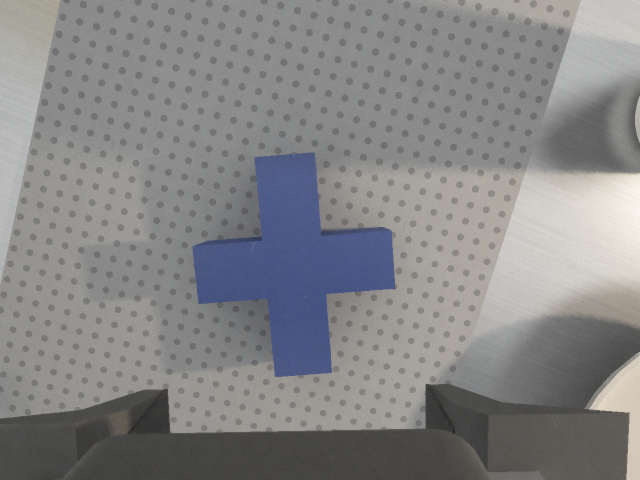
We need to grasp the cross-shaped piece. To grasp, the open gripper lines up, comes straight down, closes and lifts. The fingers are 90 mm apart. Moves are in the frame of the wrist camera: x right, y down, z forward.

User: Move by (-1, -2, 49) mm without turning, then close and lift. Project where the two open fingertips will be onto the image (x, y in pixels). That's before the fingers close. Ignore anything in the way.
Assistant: (203, 365) and (396, 362)

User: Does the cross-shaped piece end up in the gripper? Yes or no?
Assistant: No
